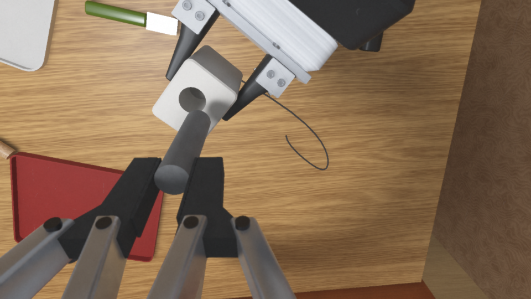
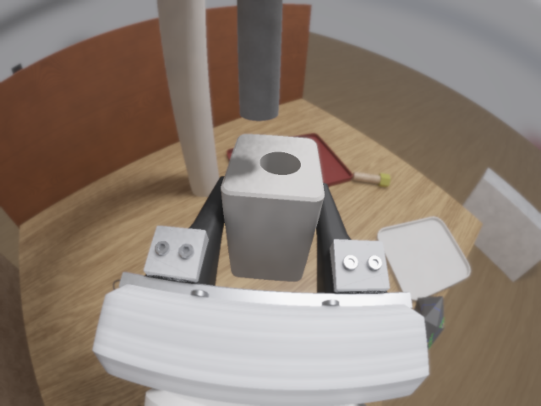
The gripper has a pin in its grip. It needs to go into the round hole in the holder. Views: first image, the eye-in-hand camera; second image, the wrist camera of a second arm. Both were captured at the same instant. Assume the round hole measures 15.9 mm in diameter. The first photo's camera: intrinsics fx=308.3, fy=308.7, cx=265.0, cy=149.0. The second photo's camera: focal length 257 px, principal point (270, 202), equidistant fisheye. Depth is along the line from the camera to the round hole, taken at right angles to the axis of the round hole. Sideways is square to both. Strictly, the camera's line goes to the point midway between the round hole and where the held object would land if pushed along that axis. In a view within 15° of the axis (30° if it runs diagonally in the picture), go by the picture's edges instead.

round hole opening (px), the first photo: (192, 100)
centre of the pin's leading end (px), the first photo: (198, 121)
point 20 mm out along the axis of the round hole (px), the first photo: (184, 112)
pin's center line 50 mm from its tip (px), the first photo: (176, 171)
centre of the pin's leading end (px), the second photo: (259, 113)
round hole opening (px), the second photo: (280, 162)
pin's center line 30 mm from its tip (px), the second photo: (259, 25)
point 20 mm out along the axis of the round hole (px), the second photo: (284, 114)
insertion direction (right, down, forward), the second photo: [-0.05, 0.73, 0.68]
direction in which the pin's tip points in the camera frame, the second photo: [-0.02, 0.73, 0.68]
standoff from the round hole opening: 20.0 mm
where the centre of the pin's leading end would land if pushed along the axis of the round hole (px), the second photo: (257, 161)
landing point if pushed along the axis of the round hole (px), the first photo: (204, 109)

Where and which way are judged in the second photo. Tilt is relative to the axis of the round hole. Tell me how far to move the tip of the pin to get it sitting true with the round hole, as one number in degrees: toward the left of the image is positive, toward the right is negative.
2°

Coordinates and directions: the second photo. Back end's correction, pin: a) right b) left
a

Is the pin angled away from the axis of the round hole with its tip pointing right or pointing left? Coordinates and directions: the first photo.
left

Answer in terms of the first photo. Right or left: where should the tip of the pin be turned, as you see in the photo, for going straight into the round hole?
right
